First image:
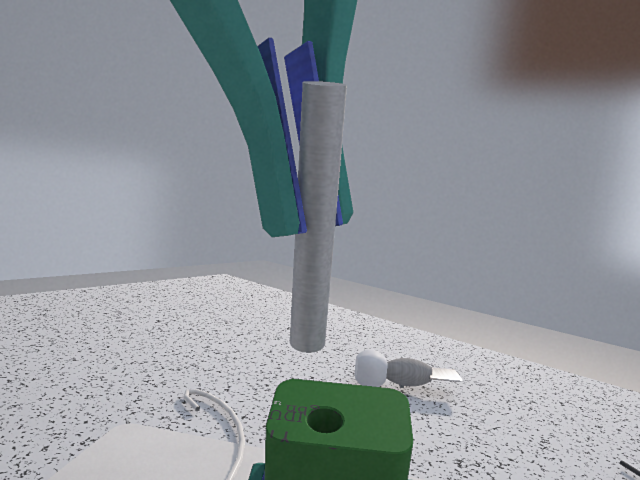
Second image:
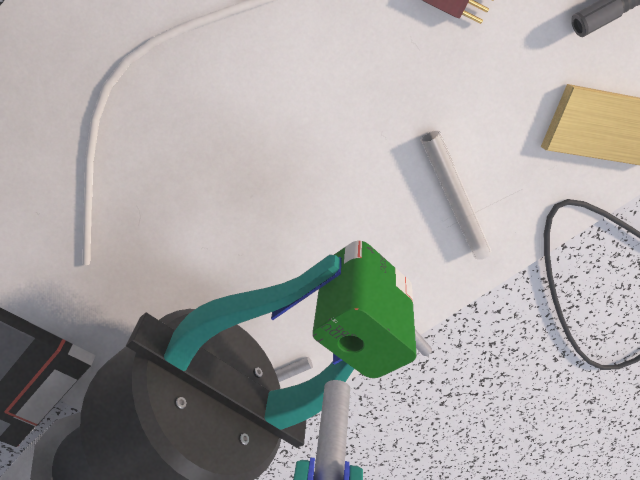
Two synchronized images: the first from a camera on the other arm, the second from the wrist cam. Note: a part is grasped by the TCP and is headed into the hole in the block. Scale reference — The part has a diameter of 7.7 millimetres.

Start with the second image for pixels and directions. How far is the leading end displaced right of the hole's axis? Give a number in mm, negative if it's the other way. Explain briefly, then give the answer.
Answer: Leading end at (337, 387), hole at (351, 344)
Gap along the axis ≈ 19.4 mm
Pushed straight in, it lands at (341, 336)
Its miss has a component of 9.9 px left
Scale that way ≈ 3.04 px/mm
Offset = 9.9 / 3.04 = 3.3 mm
So: -3.3

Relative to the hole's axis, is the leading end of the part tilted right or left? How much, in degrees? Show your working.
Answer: Leading end at (337, 387)
20 mm back along its center line: (331, 453)
If it were straight, that would be at (332, 452)
The difference has a component of 1.1 px left
At about 3.76 px/mm, that's 1.1 / 3.76 = 0.3 mm
Its back end leans asin(0.3 / 20) = 1° that way, so its leading end points right
So: right, 1 deg

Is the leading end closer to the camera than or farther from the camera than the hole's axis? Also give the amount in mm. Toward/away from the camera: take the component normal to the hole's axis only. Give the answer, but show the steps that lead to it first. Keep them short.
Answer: The second image: leading end at (337, 387), hole at (351, 344)
The first image: leading end at (307, 342), hole at (324, 419)
Let g be the gap along the axis, d the offset away from the second image's camera, and s the offset to the right in the second image
s ≈ -3.3 mm
In the second image it looks 12.7 mm out along the axis: 0.78 g + 0.63 d + 0.01 s = 12.7
In the first image it looks 15.2 mm out along the axis: 0.77 g - 0.48 d + 0.43 s = 15.2
Solving: g = 19.3 mm, d = -3.7 mm
So: closer, 3.7 mm

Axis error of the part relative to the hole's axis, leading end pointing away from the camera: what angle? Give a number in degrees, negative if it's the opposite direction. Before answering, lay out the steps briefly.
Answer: If it were straight, the part would be seen about 56° from end-on
It's seen about 58° from end-on
Its back end leans 58 - 56 = 2° farther from the camera, so its leading end points closer to the camera
So: -2
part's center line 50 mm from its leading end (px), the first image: (323, 103)
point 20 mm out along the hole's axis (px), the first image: (330, 342)
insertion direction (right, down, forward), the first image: [-0.05, 0.94, 0.34]
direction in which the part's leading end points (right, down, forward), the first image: [-0.07, 0.92, 0.38]
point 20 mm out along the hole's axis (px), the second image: (347, 397)
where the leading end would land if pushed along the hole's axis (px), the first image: (303, 415)
